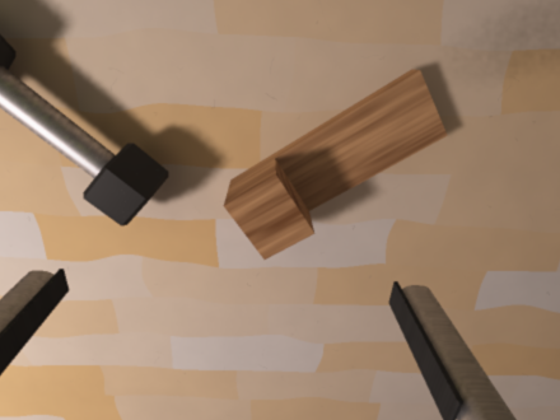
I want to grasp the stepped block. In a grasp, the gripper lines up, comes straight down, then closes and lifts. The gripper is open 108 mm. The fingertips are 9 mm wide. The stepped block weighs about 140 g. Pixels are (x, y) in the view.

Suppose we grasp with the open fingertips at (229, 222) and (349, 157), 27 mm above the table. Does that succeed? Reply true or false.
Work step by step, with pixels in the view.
Way in: clear.
The fingers overlap it by 26 mm from their tips.
Width at the pads: 44 mm
Once gripped, the pads press on it head-on.
Weight: about 140 g
Center of mass: (307, 178), 37 mm horizontally from the middle of where it's gripped
The pads can hold that.
Answer: true
